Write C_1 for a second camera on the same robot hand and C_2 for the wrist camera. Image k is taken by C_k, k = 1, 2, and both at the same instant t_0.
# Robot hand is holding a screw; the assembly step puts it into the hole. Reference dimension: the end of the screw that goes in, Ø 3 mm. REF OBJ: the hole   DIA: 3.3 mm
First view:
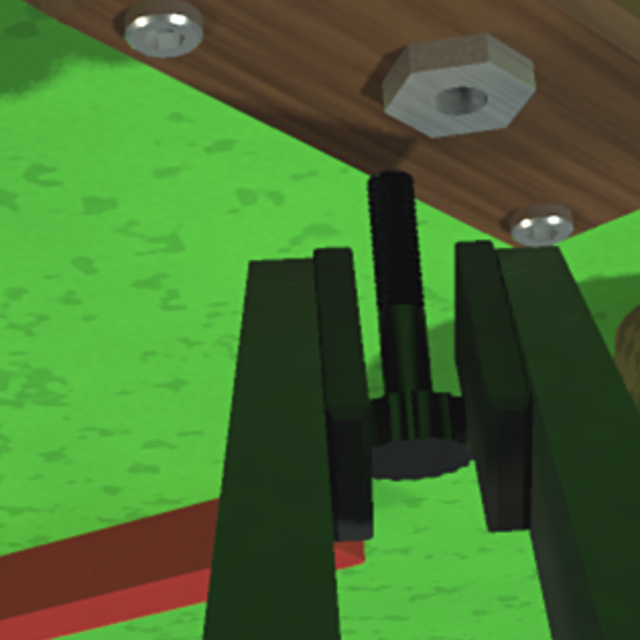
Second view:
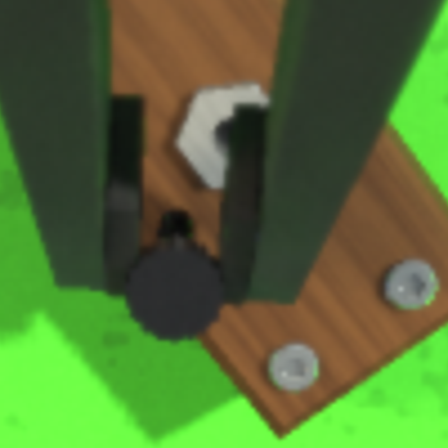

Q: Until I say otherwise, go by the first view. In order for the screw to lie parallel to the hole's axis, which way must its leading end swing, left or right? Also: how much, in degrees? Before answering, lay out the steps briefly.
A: Leading end at (389, 180)
10 mm back along its center line: (402, 329)
If it were straight, that would be at (400, 329)
The difference has a component of 1.9 px right
At about 16.95 px/mm, that's 1.9 / 16.95 = 0.1 mm
Its back end leans asin(0.1 / 10) = 1° that way, so its leading end points left
So: right, 1 deg
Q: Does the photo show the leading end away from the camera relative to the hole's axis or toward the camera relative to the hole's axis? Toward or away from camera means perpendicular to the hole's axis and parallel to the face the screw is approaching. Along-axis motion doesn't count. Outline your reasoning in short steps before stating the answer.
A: The first view: leading end at (389, 180), hole at (459, 101)
The second view: leading end at (176, 225), hole at (232, 137)
Let g be the gap along the axis, d the offset away from the first view's camera, and s the offset to the right in the first view
s ≈ -4.5 mm
In the first view it looks 4.4 mm out along the axis: 0.87 g + 0.5 d + 0.01 s = 4.4
In the second view it looks 6.7 mm out along the axis: 0.23 g + 0.97 d + 0.05 s = 6.7
Solving: g = 1.2 mm, d = 6.9 mm
So: away
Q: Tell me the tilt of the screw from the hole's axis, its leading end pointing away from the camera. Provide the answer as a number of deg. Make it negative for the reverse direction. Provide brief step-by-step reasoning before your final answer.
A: If it were straight, the screw would be seen about 62° from end-on
It's seen about 62° from end-on
Its back end leans 62 - 62 = 0°
So: 0
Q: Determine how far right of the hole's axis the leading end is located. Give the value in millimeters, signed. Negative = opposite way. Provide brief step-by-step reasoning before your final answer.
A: Leading end at (389, 180), hole at (459, 101)
Gap along the axis ≈ 1.2 mm
Pushed straight in, it lands at (388, 162)
Its miss has a component of 76.0 px left
Scale that way ≈ 16.72 px/mm
Offset = 76.0 / 16.72 = 4.5 mm
So: -4.5
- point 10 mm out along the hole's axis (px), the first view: (474, 255)
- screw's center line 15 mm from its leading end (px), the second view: (175, 281)
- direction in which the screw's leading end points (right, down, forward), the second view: [-0.02, -0.41, 0.91]
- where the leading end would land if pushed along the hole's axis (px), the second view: (176, 221)
